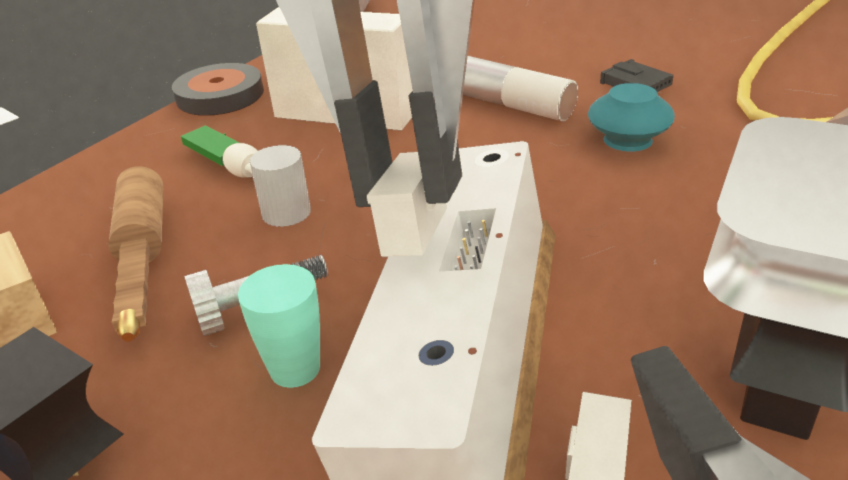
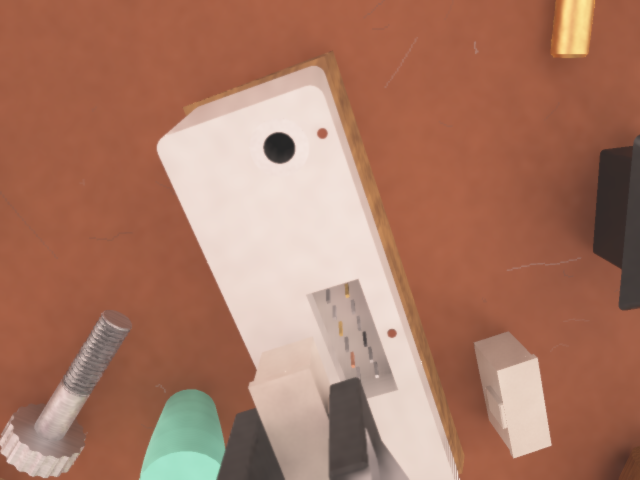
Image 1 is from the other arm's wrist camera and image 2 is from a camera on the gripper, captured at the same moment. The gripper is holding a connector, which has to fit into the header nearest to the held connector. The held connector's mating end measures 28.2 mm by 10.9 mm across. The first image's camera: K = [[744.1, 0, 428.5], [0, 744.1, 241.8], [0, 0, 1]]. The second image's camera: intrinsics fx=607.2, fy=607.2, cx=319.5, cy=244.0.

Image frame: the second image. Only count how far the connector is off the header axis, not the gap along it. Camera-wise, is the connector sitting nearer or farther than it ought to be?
farther
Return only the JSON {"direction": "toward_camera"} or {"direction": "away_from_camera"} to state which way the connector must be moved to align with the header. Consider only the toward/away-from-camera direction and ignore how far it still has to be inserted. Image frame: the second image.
{"direction": "toward_camera"}
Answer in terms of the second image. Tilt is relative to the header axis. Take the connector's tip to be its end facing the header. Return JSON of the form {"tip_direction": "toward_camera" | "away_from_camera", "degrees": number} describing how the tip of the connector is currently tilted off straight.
{"tip_direction": "away_from_camera", "degrees": 9}
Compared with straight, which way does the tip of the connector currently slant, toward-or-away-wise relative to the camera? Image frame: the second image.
Away from the camera
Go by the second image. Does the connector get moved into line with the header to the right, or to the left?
right
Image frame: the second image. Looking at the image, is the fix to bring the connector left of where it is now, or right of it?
The fix is to bring it right.
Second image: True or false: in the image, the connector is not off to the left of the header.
False
